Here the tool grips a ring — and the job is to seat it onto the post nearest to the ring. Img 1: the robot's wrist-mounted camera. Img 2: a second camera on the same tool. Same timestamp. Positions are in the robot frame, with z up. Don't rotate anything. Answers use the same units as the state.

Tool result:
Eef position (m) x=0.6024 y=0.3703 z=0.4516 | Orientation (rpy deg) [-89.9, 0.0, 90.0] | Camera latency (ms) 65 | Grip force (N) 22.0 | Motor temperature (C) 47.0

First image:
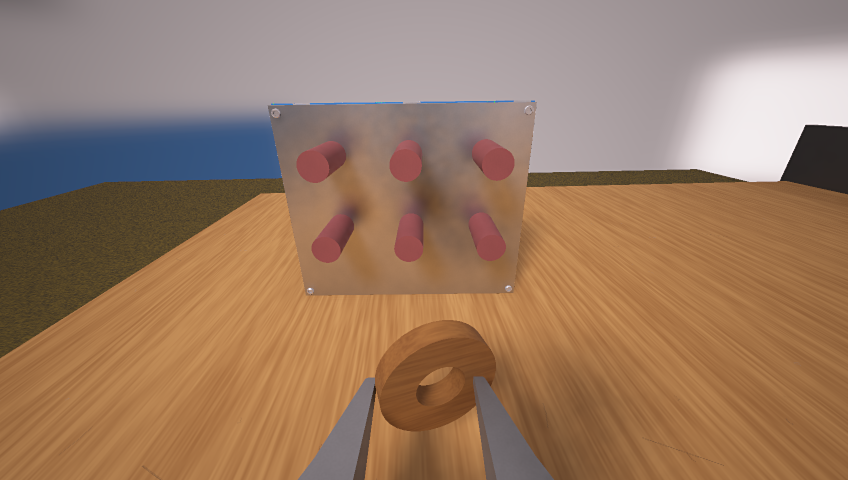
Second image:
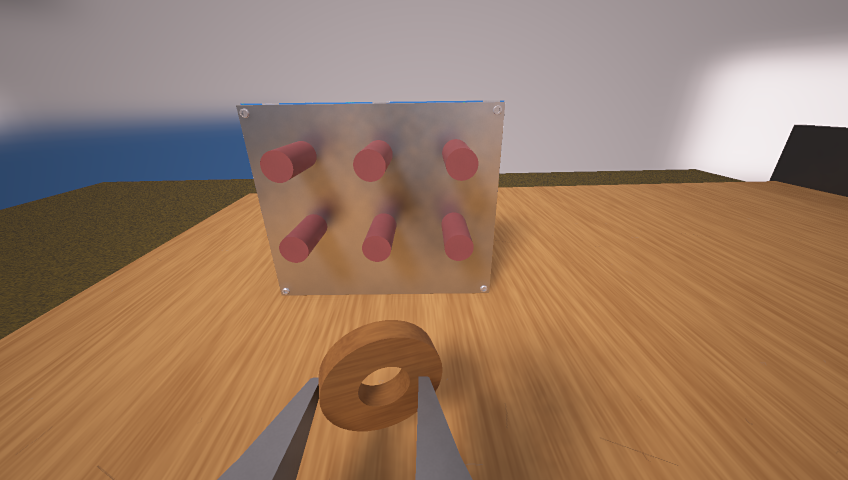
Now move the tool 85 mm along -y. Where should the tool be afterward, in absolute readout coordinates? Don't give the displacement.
x=0.6024 y=0.2853 z=0.4516
